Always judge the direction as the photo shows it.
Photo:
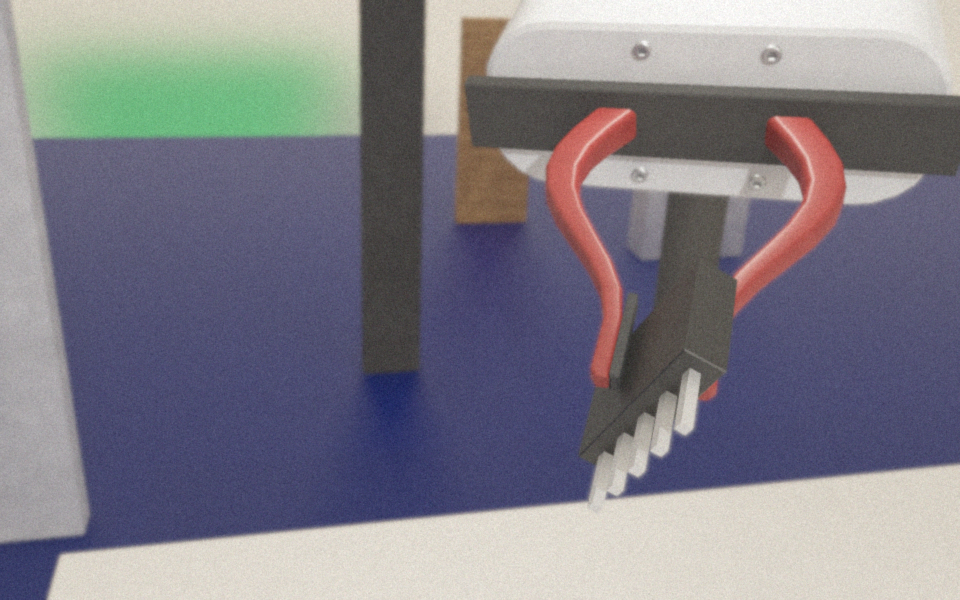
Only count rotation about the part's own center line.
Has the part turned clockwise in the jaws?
Yes

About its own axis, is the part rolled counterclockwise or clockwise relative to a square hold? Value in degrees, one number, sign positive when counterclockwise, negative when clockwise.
-30
